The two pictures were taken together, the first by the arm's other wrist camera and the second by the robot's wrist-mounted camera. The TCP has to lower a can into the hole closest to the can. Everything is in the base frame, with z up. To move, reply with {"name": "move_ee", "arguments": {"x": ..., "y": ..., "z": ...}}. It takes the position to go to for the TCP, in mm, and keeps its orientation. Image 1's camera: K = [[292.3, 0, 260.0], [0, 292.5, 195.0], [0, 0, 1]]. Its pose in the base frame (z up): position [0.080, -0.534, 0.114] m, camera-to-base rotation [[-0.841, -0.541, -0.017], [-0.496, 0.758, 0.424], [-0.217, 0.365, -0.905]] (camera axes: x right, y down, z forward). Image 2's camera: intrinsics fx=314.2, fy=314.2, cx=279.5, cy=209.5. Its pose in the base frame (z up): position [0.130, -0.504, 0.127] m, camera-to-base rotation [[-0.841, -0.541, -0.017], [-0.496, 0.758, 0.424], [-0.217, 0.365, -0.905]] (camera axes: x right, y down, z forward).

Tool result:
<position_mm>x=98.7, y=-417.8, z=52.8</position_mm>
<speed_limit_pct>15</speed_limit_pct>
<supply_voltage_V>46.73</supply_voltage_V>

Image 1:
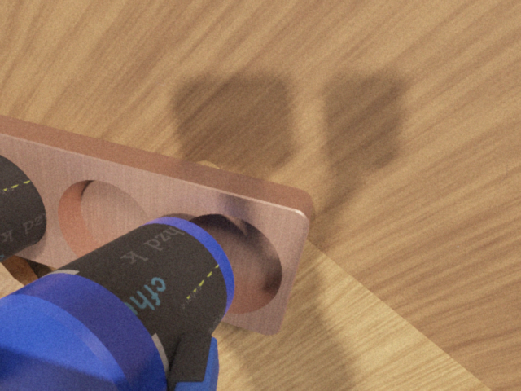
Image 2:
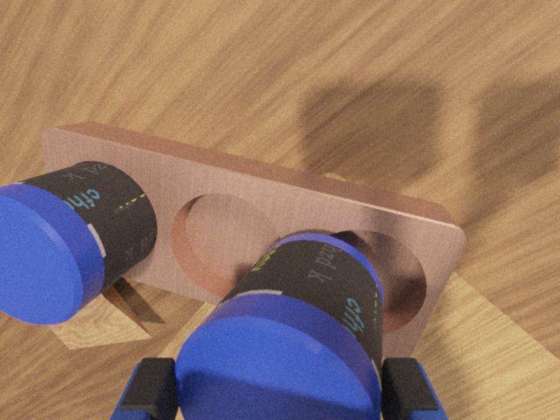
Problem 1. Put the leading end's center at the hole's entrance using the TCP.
{"name": "move_ee", "arguments": {"x": 80.8, "y": -427.7, "z": 42.8}}
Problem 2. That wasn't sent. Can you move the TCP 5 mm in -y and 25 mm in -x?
{"name": "move_ee", "arguments": {"x": 73.7, "y": -422.8, "z": 52.8}}
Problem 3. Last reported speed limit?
15%
